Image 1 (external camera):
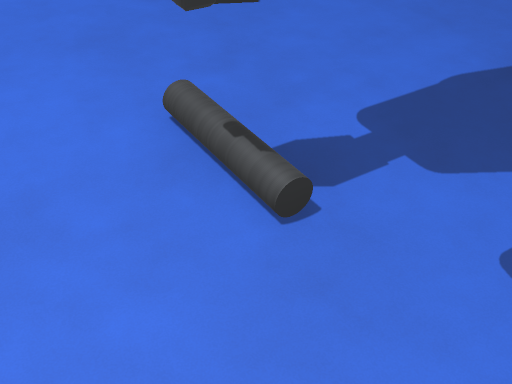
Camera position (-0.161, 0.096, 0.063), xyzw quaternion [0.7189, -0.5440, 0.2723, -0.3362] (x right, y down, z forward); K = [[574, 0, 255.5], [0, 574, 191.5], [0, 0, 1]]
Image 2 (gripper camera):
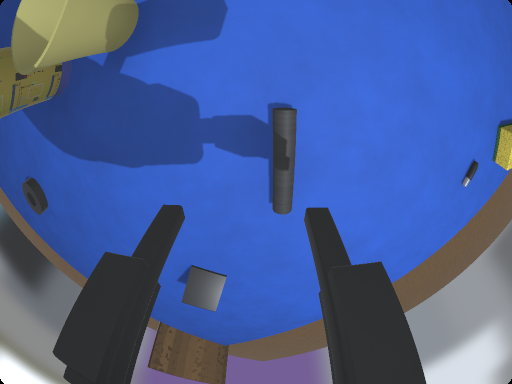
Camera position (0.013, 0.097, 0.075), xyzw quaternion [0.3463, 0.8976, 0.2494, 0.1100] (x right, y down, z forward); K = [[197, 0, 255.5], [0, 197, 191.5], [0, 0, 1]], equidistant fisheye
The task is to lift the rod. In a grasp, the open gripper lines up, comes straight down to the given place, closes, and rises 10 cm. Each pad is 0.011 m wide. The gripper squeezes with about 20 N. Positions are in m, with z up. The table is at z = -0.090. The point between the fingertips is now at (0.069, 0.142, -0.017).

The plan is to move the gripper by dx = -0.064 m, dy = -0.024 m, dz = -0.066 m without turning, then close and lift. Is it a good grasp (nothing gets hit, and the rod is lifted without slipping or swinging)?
No.
